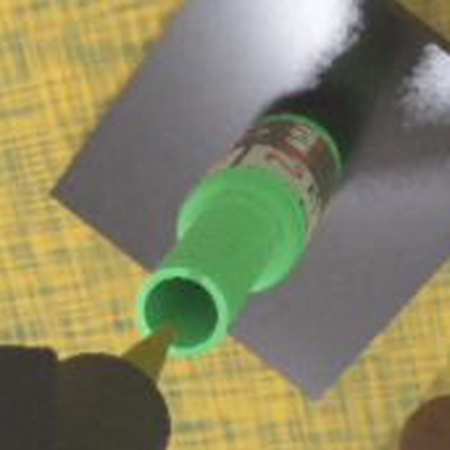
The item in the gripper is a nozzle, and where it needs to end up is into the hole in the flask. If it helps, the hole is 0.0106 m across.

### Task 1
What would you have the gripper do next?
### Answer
It's lined up and straight, so guide it straight in.
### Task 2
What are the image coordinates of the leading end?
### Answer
(169, 328)
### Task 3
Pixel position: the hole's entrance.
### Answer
(180, 313)
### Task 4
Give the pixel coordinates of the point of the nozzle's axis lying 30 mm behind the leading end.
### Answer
(102, 418)
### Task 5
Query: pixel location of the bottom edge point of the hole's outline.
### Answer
(178, 348)
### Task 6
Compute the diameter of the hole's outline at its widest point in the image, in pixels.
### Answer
77 px
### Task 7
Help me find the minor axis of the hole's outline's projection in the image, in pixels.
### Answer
69 px
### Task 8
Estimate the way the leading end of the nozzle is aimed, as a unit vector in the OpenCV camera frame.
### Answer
[0.37, -0.38, 0.85]
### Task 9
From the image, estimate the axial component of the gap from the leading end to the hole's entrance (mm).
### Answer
6.5 mm
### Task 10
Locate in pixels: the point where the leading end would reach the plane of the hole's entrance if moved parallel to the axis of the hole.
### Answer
(181, 312)
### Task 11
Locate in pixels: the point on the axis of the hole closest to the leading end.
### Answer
(168, 329)
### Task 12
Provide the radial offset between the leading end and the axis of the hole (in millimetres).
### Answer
0.2 mm
